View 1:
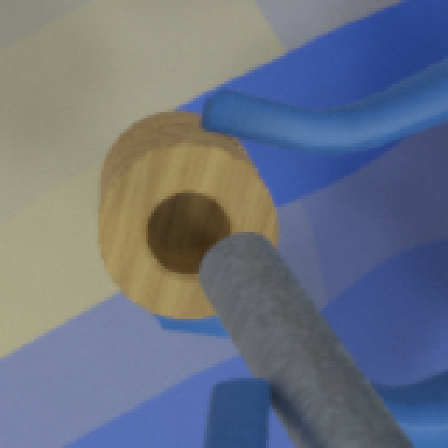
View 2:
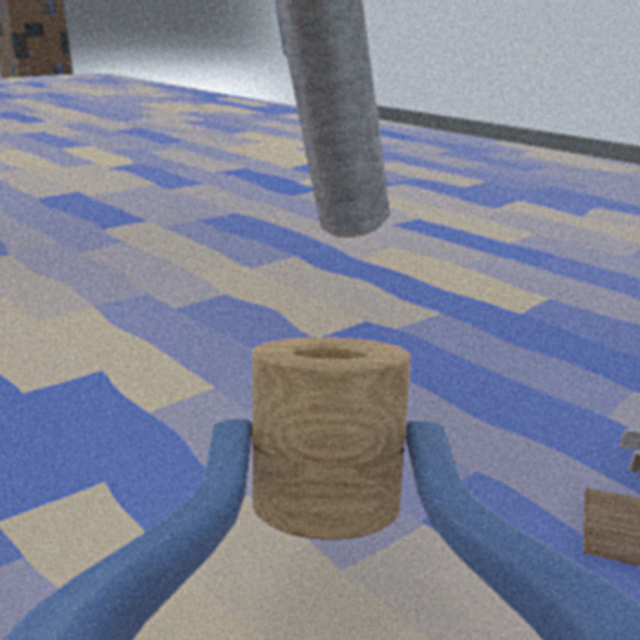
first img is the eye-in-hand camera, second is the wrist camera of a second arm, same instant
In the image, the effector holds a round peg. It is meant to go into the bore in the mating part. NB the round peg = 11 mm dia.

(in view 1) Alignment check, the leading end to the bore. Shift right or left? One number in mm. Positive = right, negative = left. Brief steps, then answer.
Leading end at [234, 262], bore at [189, 235]
Gap along the axis ≈ 20.3 mm
Pushed straight in, it lands at [220, 222]
Its miss has a component of 33.2 px right
Scale that way ≈ 6.74 px/mm
Offset = 33.2 / 6.74 = 4.9 mm
Answer: -4.9
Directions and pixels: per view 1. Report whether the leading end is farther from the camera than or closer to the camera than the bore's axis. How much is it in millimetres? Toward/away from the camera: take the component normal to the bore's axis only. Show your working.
View 1: leading end at [234, 262], bore at [189, 235]
View 2: leading end at [356, 226], bore at [331, 350]
Let g be the gap along the axis, d the offset away from view 1's camera, and s the offset to the right in view 1
s ≈ 4.9 mm
In view 1 it looks 4.8 mm out along the axis: 0.28 g + 0.96 d - 0.05 s = 4.8
In view 2 it looks 19.3 mm out along the axis: 0.98 g - 0.11 d - 0.16 s = 19.3
Solving: g = 20.4 mm, d = -0.7 mm
Answer: 0.7 mm closer
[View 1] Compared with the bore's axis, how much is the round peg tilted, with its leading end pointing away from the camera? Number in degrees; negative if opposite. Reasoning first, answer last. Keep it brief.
If it were straight, the round peg would be seen about 18° from end-on
It's seen about 41° from end-on
Its rear end leans 41 - 18 = 23° farther from the camera, so its leading end points closer to the camera
Answer: -23
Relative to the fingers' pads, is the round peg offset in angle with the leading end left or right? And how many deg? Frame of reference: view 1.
24° left
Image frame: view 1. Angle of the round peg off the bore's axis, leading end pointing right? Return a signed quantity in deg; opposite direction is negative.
-10
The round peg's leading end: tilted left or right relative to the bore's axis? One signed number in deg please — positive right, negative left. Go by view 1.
-10
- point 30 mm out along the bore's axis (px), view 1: [205, 301]
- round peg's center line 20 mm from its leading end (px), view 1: [295, 356]
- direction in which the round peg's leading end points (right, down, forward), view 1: [-0.39, -0.65, 0.65]
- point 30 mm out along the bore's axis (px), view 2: [337, 160]
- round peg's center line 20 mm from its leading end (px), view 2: [333, 87]
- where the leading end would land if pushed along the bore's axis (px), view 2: [350, 355]
